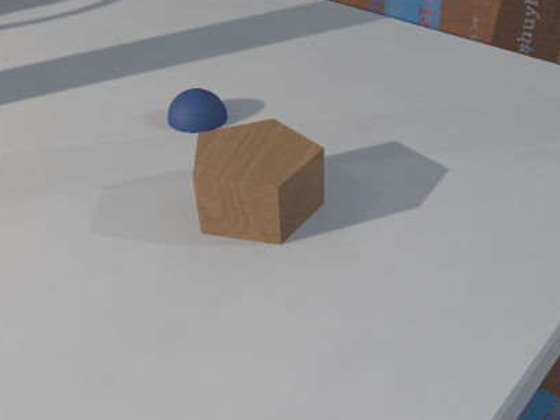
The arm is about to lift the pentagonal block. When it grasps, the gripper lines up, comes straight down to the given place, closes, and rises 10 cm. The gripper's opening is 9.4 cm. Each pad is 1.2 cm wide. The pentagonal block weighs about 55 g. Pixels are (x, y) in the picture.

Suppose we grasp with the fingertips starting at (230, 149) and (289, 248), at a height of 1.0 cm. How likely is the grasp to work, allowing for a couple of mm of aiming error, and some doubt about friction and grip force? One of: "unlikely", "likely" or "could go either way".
likely
